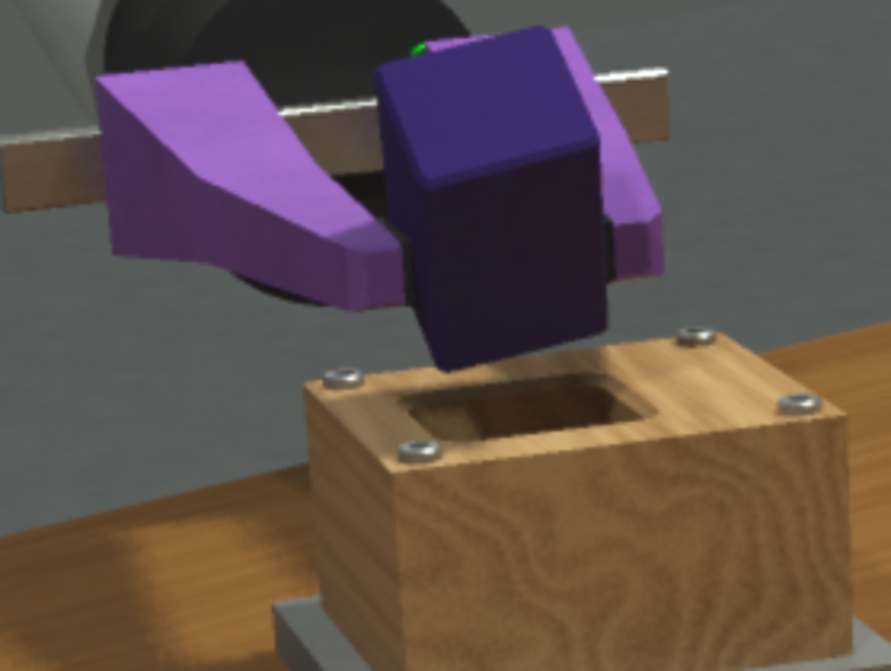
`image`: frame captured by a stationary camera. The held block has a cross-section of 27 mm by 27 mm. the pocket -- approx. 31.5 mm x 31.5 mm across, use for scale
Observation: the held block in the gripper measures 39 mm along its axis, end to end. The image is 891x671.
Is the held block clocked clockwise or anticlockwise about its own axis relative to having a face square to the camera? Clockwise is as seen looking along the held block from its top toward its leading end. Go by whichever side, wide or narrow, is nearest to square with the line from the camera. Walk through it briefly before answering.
Across its leading end, its midline runs from (421, 317) to (580, 276)
Square to the camera, that would run from (418, 304) to (583, 290)
So it's rolled about 13° anticlockwise
=> anticlockwise
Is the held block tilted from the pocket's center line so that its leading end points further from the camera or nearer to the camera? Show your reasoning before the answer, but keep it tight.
If it were straight, the held block would be seen about 78° from end-on
It's seen about 45° from end-on
Its top leans 78 - 45 = 33° nearer to the camera, so its leading end points further from the camera
=> further
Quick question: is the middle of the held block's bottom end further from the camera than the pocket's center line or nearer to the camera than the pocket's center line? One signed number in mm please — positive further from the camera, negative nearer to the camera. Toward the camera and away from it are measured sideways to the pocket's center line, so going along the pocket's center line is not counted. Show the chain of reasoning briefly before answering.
Leading end at (500, 297), pocket at (526, 406)
Gap along the axis ≈ 15.3 mm
Pushed straight in, it lands at (506, 396)
Its miss has a component of 11.1 px further from the camera
Scale that way ≈ 1.53 px/mm
Offset = 11.1 / 1.53 = 7.3 mm
=> 7.3
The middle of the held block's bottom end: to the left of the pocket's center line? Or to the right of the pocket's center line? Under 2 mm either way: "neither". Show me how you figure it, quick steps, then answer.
Leading end at (500, 297), pocket at (526, 406)
Gap along the axis ≈ 15.3 mm
Pushed straight in, it lands at (506, 396)
Its miss has a component of 18.6 px to the left
Scale that way ≈ 6.58 px/mm
Offset = 18.6 / 6.58 = 2.8 mm
=> left
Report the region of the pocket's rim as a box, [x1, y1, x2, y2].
[401, 373, 655, 441]
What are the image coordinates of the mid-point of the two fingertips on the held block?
(509, 263)
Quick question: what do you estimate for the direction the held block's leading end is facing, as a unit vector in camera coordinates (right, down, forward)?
[0.07, 0.55, 0.83]
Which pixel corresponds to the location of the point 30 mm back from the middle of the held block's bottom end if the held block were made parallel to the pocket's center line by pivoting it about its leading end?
(488, 95)
